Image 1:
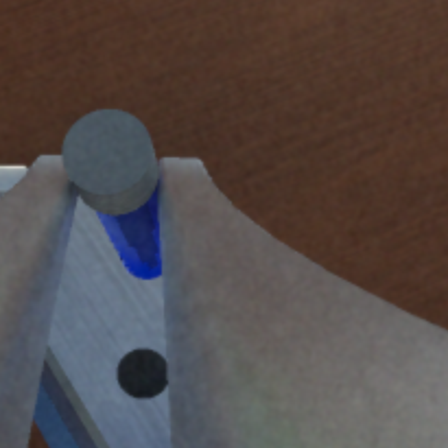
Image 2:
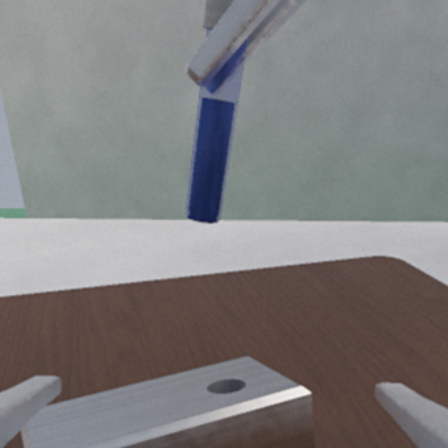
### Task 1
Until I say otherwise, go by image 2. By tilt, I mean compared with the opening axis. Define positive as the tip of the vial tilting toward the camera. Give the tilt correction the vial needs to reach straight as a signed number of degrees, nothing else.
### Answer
10
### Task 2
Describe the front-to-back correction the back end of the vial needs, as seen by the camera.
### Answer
Leaning away from the camera
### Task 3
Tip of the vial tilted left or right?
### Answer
Left
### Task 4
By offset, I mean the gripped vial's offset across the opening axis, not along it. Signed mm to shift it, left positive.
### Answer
-0.9 mm
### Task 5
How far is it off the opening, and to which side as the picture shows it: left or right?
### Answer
0.9 mm to the left
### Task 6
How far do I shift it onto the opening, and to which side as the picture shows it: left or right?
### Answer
0.9 mm to the right
